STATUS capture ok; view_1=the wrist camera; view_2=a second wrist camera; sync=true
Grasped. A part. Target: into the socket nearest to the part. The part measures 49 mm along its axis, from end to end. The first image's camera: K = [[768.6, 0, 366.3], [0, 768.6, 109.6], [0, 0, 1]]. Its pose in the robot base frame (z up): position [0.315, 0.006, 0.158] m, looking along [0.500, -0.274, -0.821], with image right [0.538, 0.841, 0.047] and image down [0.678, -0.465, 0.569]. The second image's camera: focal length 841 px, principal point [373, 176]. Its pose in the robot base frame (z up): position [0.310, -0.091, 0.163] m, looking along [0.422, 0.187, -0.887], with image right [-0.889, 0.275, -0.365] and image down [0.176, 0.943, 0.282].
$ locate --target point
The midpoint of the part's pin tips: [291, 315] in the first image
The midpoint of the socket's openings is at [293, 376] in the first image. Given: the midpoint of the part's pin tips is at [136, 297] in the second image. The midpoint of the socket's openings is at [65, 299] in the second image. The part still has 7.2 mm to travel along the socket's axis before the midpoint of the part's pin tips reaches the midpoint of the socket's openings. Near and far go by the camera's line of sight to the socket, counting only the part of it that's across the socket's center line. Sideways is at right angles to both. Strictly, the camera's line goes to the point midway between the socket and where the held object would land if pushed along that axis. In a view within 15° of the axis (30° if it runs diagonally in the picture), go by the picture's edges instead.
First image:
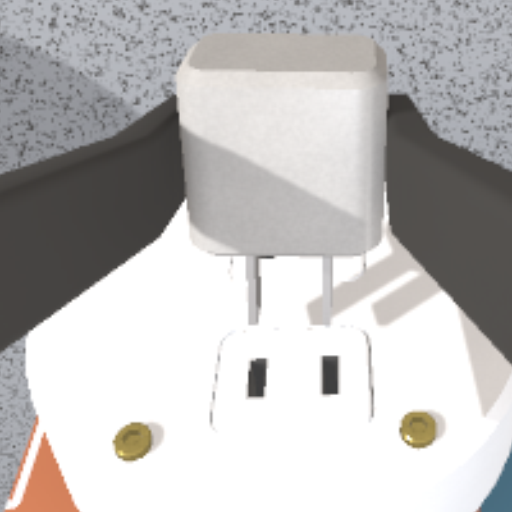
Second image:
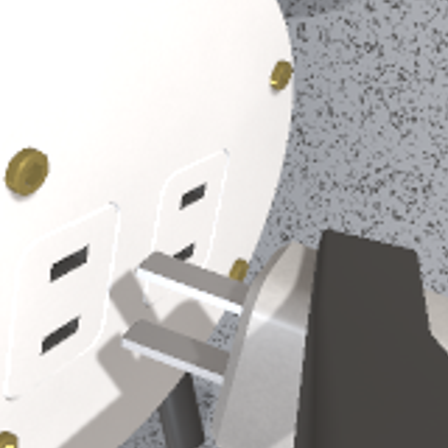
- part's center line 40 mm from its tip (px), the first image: [286, 108]
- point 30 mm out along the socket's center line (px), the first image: [282, 252]
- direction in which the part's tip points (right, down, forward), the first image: [-0.02, 0.91, 0.42]
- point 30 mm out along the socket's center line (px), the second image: [238, 385]
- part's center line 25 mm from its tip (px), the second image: [287, 354]
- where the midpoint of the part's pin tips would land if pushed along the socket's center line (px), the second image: [98, 279]
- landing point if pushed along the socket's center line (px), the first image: [293, 341]
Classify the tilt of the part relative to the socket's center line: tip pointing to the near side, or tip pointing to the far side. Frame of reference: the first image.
near side
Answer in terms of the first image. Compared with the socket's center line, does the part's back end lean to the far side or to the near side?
far side
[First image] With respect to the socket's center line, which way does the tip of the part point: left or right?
left
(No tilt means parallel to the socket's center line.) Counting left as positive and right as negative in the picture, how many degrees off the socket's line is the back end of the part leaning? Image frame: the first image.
-3°
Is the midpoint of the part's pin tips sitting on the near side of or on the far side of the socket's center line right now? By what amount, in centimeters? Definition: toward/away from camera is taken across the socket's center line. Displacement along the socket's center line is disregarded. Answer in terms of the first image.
far side, 0.74 cm
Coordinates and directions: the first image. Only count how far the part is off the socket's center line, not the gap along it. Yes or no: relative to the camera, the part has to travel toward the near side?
Yes
